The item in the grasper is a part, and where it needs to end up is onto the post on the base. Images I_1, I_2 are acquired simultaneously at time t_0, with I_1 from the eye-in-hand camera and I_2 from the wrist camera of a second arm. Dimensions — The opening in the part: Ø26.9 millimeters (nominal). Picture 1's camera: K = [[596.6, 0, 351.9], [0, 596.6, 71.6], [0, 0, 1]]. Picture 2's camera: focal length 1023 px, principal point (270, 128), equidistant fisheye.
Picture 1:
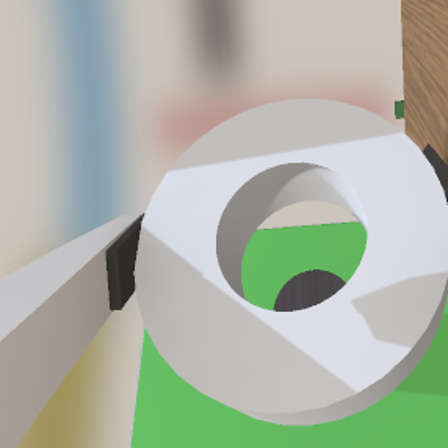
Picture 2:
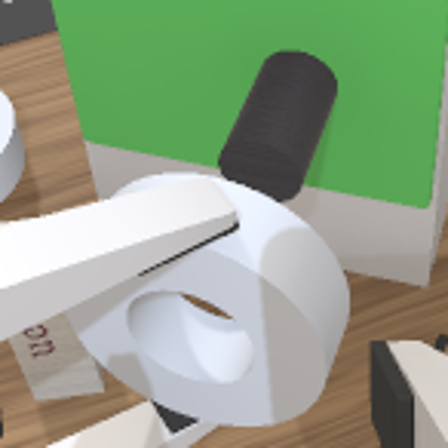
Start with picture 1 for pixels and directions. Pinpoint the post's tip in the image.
(315, 311)

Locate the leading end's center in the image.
(307, 264)

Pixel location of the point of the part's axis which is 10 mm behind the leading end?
(298, 246)

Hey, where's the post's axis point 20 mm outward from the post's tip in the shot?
(310, 284)

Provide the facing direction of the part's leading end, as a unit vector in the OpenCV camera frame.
[0.10, 0.58, 0.81]

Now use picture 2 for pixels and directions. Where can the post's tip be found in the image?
(260, 172)

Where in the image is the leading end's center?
(220, 276)

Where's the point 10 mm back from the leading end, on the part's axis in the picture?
(203, 310)

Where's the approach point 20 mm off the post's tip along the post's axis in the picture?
(231, 239)

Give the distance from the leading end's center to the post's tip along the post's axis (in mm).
30

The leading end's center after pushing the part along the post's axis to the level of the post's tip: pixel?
(264, 173)

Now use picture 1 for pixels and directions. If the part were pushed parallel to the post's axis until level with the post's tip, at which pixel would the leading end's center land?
(315, 307)

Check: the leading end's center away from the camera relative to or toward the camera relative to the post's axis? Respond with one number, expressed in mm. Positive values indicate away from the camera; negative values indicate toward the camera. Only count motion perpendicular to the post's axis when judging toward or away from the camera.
1

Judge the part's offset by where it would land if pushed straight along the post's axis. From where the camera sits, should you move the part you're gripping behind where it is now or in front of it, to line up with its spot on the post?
In front

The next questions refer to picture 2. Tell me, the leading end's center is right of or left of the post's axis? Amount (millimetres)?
1 mm right
